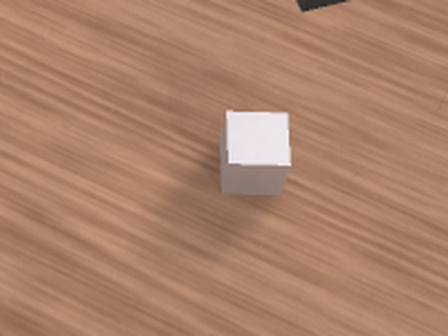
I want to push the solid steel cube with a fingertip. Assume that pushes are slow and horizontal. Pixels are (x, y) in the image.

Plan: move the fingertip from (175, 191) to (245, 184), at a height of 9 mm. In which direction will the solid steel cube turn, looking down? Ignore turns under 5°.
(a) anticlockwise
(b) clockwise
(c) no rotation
a

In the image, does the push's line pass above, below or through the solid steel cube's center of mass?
Below it

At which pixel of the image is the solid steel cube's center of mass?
(254, 153)

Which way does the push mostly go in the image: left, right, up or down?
right
